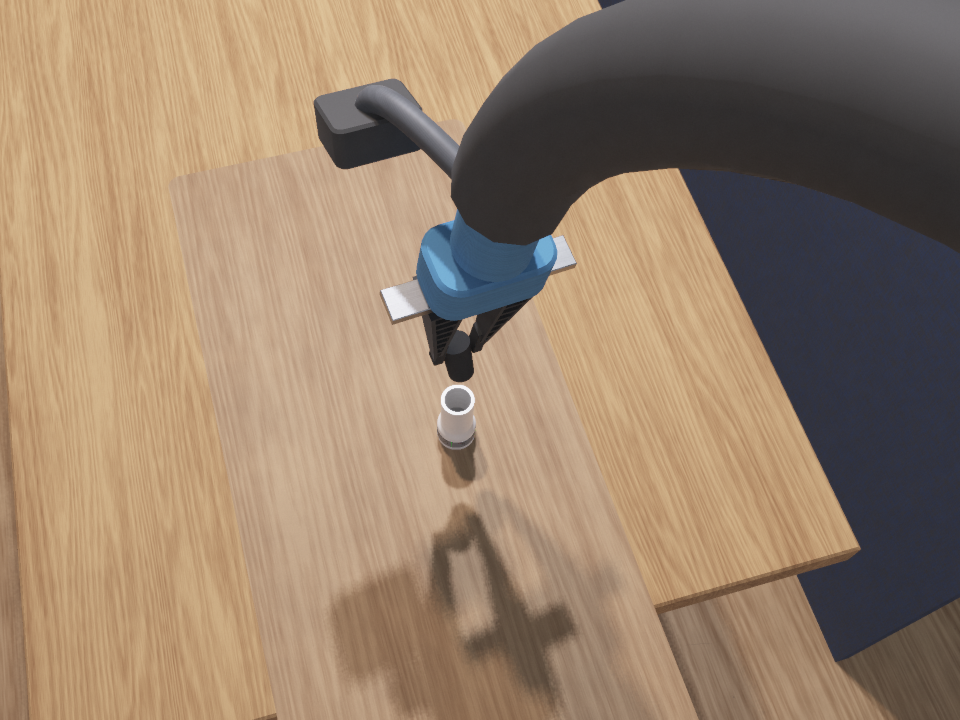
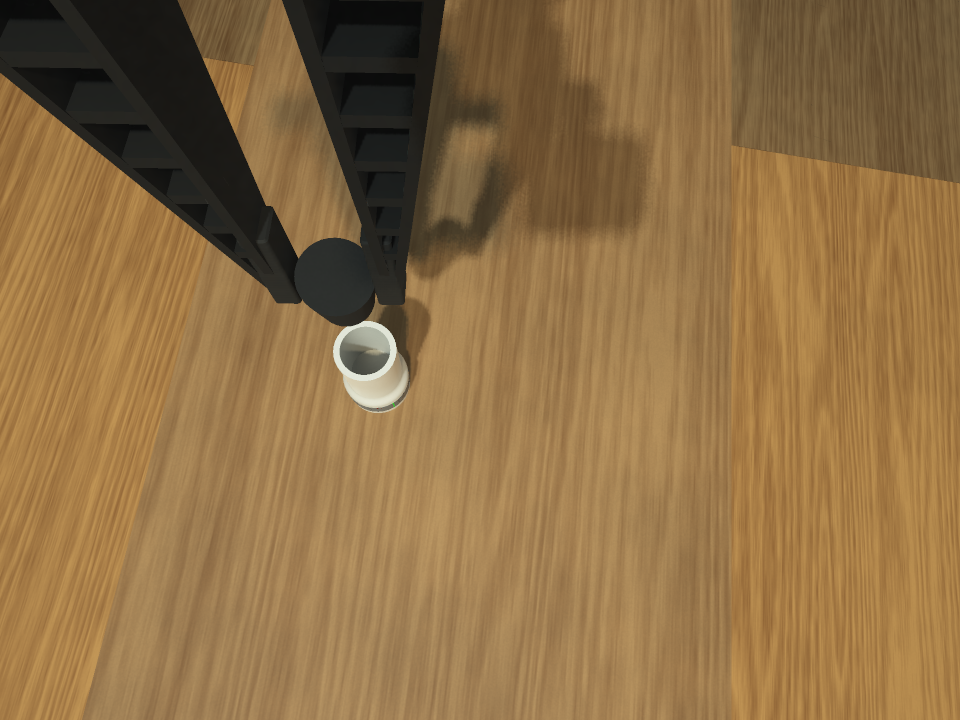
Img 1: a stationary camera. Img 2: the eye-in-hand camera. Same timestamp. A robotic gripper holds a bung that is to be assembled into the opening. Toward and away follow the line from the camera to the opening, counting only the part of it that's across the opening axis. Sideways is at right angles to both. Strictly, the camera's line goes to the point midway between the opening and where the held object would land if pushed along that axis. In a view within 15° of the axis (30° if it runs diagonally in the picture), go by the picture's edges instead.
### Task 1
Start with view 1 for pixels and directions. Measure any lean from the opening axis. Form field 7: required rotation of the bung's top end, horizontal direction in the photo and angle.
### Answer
Right, 9°
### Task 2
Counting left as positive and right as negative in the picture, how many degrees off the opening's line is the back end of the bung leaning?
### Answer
9°
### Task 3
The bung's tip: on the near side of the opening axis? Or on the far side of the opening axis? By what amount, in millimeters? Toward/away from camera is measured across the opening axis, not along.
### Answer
near side, 2 mm
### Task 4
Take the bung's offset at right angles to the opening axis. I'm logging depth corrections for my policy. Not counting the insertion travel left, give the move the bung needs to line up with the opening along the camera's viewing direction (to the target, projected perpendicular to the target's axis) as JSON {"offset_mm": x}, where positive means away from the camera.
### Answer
{"offset_mm": 2}
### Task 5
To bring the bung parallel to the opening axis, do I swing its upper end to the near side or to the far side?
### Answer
near side
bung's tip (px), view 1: [461, 371]
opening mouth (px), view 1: [457, 399]
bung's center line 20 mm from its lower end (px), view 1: [457, 352]
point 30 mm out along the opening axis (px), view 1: [458, 379]
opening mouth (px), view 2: [364, 350]
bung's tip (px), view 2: [346, 298]
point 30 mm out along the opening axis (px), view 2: [353, 324]
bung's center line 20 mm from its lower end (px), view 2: [339, 285]
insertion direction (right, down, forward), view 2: [-0.07, 0.26, 0.96]
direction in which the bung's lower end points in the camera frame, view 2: [-0.15, 0.06, 0.99]
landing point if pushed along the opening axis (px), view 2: [365, 343]
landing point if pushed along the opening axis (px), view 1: [459, 403]
